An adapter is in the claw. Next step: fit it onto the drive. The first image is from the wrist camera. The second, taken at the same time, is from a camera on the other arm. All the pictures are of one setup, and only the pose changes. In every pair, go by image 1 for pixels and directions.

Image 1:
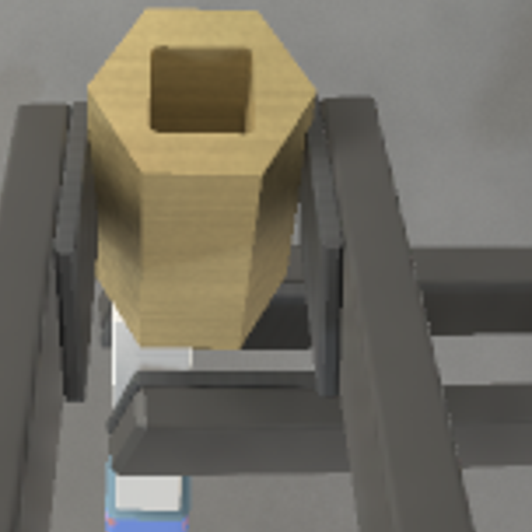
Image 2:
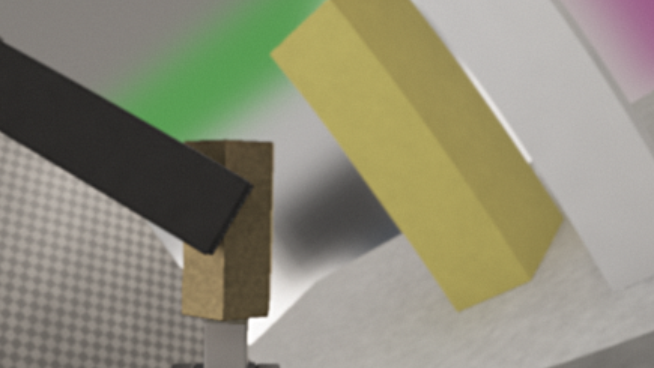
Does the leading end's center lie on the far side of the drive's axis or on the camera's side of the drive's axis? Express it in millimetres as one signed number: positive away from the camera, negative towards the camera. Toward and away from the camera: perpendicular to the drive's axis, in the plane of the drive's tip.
0.5
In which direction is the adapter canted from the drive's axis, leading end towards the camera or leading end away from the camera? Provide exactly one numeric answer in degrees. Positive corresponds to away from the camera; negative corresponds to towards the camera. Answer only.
0.0
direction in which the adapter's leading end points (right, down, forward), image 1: [0.00, 0.67, 0.75]

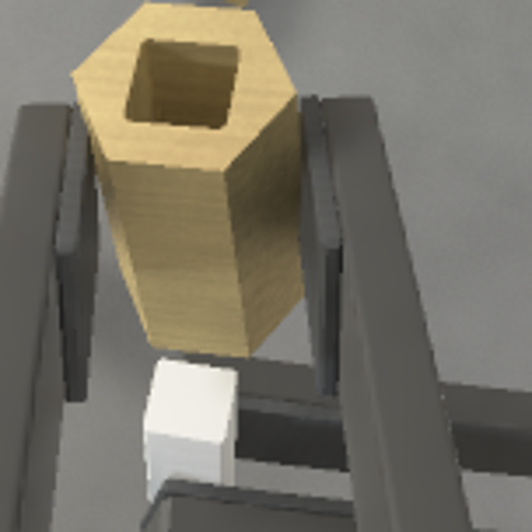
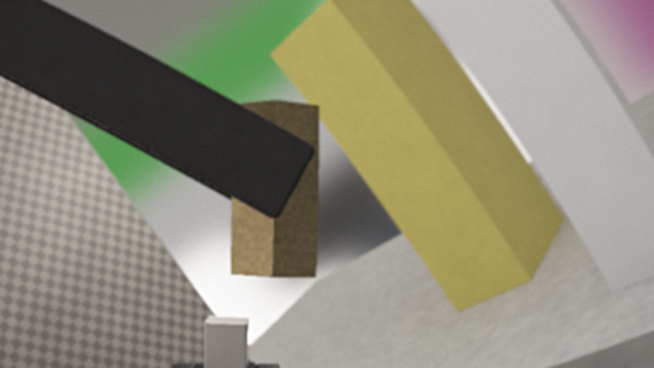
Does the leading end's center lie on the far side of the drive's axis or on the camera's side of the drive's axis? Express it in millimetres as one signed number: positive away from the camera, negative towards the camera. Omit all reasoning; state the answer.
10.0
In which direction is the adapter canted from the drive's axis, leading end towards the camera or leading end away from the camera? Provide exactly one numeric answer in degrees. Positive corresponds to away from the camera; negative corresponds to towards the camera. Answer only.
-0.8
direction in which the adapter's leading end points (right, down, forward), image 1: [0.12, 0.69, 0.71]

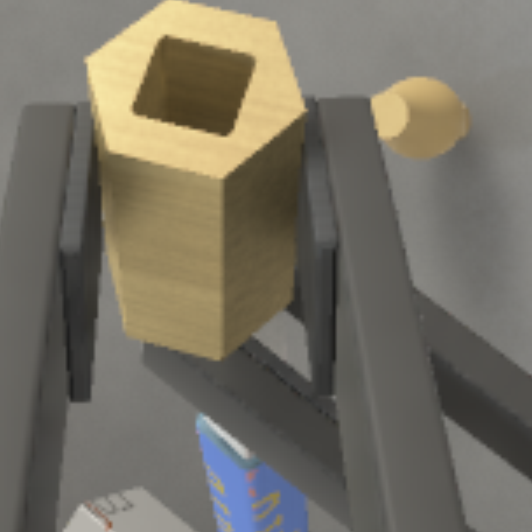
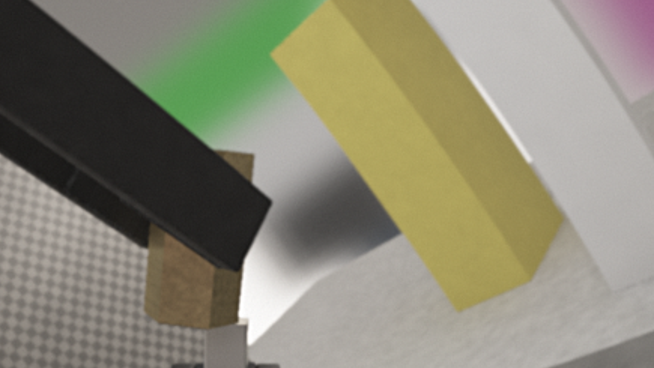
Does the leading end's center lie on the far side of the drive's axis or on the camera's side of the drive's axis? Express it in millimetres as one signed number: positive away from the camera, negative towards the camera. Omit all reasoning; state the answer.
-8.3
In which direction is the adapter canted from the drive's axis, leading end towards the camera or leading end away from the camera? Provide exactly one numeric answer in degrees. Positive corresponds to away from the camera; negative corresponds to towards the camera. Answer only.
-1.7
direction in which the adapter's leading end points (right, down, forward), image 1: [0.04, 0.69, 0.73]

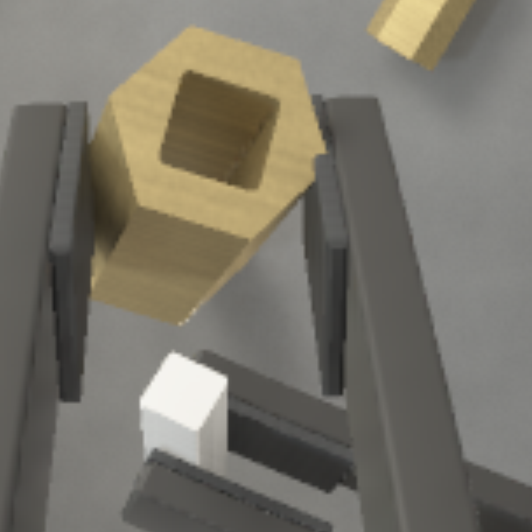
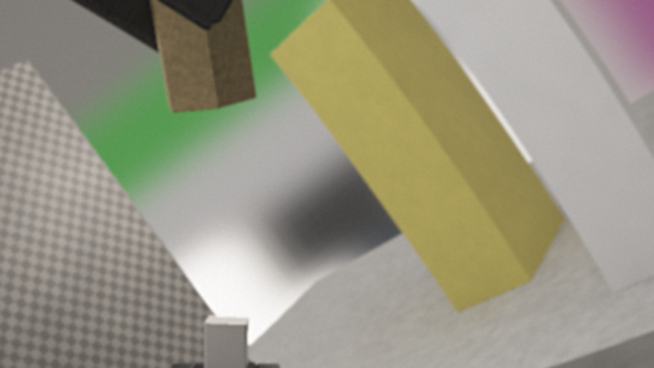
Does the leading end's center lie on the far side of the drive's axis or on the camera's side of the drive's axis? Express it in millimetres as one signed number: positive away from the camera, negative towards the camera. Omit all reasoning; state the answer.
-3.7
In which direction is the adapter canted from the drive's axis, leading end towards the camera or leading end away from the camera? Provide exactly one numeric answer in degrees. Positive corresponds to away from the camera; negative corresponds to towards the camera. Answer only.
15.7
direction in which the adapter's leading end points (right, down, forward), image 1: [-0.15, 0.47, 0.87]

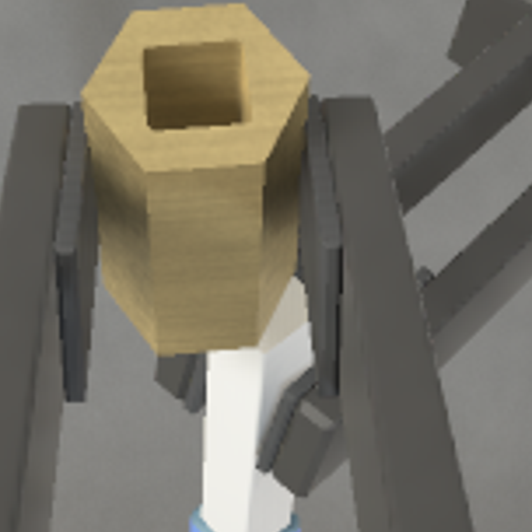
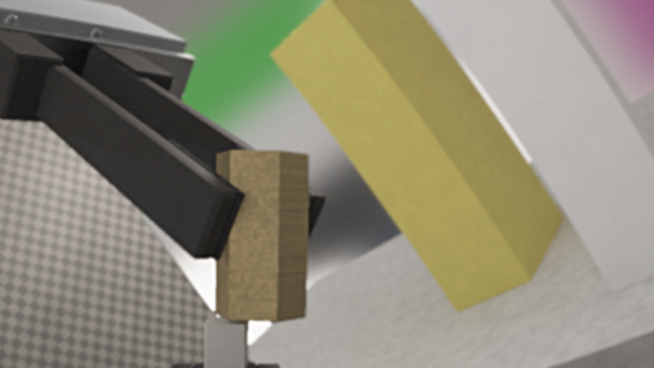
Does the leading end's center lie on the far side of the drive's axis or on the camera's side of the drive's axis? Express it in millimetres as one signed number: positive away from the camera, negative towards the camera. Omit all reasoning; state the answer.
2.4
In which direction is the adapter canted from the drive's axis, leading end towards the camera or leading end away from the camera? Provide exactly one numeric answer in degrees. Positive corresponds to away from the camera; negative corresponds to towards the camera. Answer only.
1.8
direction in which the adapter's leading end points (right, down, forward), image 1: [0.04, 0.69, 0.73]

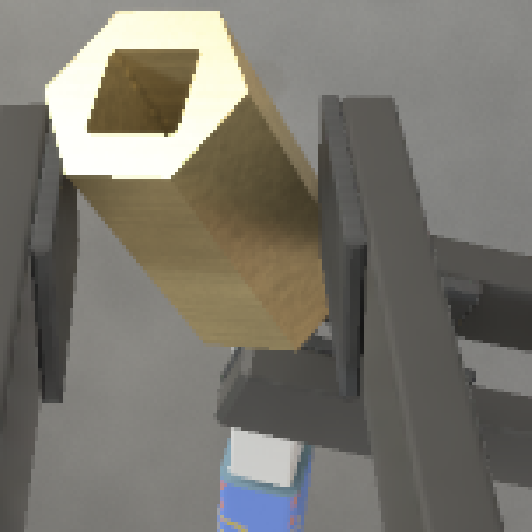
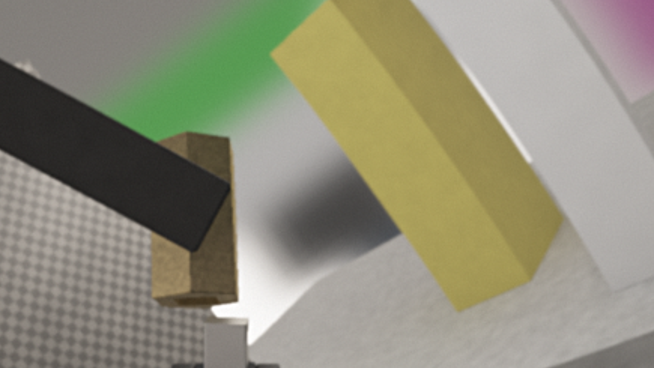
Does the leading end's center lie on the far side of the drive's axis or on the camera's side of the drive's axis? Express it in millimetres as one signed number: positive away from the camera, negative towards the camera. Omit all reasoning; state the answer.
-7.0
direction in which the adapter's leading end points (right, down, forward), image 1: [0.39, 0.64, 0.66]
